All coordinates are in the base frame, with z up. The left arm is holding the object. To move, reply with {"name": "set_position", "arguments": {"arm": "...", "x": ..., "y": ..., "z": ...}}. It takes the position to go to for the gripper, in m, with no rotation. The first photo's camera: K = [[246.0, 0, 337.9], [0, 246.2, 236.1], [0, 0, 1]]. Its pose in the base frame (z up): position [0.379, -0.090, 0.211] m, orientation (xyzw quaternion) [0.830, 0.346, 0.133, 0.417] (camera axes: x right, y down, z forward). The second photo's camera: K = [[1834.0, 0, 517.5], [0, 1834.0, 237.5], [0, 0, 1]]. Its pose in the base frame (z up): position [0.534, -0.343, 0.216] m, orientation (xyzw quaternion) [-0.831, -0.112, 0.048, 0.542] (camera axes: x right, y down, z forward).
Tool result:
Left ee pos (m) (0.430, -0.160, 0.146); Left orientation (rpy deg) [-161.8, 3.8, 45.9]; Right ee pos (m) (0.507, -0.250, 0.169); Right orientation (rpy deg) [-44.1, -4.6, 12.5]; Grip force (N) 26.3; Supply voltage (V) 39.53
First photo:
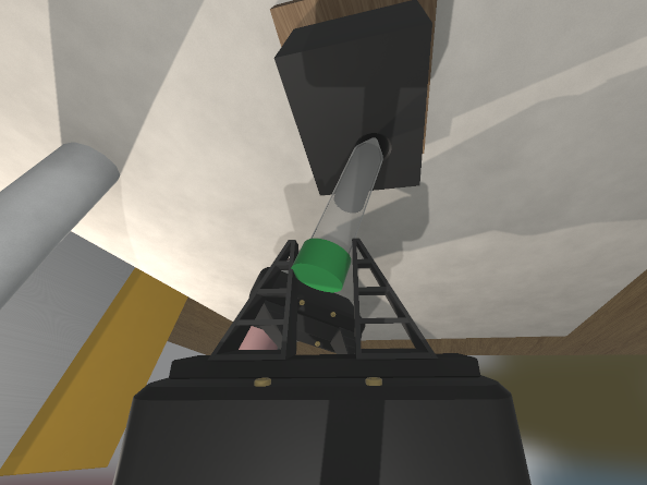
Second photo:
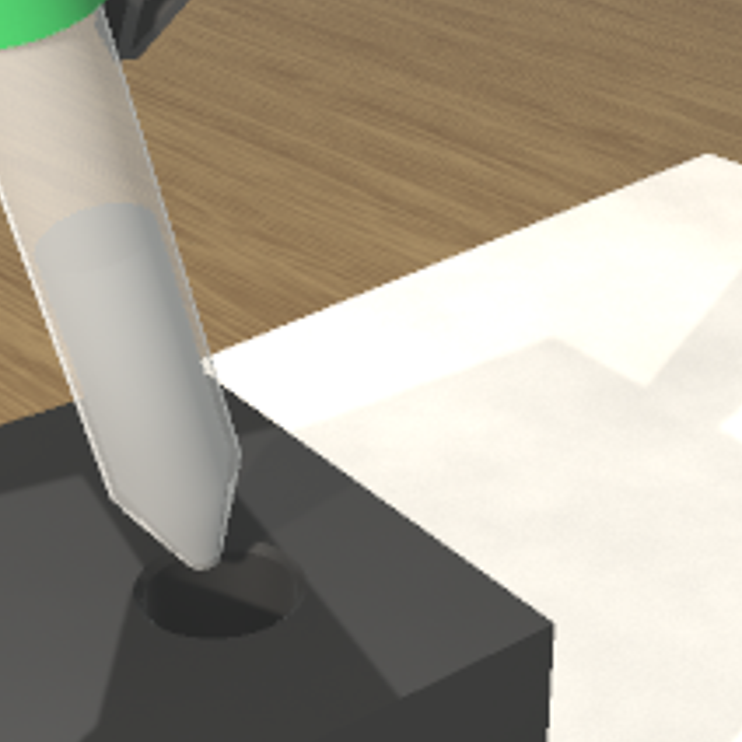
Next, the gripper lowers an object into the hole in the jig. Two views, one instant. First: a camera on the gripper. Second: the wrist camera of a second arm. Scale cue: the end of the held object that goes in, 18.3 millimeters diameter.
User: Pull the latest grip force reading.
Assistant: 26.3 N
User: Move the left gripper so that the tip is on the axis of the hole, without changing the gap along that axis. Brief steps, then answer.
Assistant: Now at (0.430, -0.160, 0.146)
Move by (0.004, -0.005, 0.000)
x: 0.430 + 0.004 = 0.434
y: -0.160 - 0.005 = -0.165
z: 0.146 + 0.000 = 0.146
Answer: {"name": "set_position", "arguments": {"arm": "left", "x": 0.434, "y": -0.165, "z": 0.146}}
